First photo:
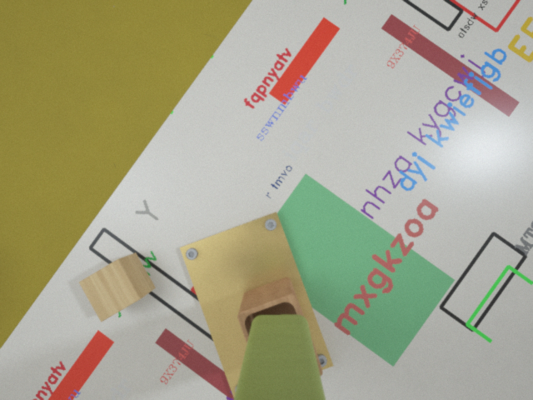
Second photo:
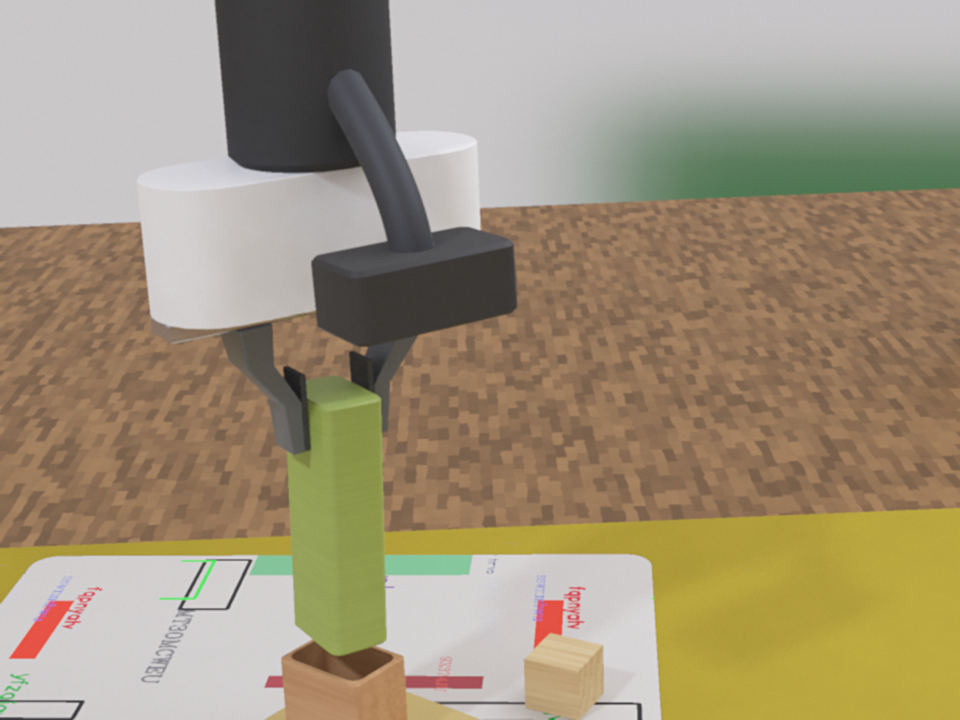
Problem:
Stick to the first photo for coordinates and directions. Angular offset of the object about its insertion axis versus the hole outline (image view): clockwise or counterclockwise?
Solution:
clockwise
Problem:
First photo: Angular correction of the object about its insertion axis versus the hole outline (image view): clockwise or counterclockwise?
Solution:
counterclockwise
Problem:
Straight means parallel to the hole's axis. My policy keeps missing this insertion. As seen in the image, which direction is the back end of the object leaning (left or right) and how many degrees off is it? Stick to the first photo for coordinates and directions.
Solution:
Left, 2 degrees
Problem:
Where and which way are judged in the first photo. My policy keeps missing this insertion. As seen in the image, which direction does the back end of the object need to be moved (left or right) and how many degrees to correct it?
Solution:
Right, 2 degrees
